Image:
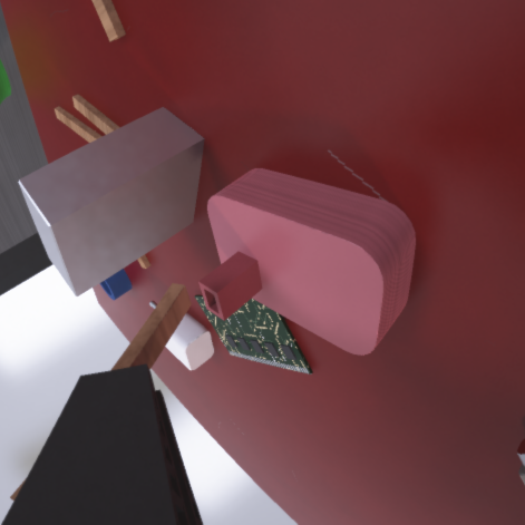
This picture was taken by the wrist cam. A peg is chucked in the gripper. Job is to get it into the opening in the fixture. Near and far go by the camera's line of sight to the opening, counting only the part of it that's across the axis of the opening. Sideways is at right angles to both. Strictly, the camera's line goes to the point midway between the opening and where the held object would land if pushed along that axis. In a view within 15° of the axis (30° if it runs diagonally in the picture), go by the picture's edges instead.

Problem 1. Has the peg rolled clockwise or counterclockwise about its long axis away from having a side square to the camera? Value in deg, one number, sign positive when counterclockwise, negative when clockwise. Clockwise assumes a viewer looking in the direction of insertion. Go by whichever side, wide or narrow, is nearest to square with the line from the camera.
+36

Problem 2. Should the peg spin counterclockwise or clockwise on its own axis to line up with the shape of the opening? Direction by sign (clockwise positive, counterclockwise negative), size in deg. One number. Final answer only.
0

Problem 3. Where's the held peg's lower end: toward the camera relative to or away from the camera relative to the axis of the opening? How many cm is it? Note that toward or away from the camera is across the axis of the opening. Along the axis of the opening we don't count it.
toward, 0.74 cm

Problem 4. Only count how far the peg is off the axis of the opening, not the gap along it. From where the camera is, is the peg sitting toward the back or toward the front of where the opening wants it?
front

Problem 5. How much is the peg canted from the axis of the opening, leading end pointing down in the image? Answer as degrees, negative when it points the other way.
-18

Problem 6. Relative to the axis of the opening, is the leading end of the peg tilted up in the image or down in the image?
up

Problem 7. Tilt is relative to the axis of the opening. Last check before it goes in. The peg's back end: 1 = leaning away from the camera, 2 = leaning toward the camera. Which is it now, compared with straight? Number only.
2

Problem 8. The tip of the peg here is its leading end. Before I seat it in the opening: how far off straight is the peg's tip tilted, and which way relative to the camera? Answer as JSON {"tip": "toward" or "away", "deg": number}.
{"tip": "away", "deg": 18}

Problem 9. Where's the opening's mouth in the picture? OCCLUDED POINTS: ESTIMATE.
(211, 301)

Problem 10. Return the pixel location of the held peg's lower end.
(181, 294)

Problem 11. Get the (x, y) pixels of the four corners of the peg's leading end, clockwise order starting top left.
(171, 283), (185, 285), (191, 305), (178, 302)

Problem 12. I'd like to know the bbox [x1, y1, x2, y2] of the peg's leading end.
[171, 283, 191, 305]

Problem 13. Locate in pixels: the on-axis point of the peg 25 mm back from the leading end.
(140, 356)

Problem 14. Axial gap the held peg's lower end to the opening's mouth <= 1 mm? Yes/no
no

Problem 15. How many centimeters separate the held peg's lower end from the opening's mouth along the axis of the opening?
0.91 cm

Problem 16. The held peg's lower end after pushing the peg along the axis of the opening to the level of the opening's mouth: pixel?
(204, 277)

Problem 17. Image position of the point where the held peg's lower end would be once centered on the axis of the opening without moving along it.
(190, 317)

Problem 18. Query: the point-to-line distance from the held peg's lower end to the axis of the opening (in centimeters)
1.06 cm
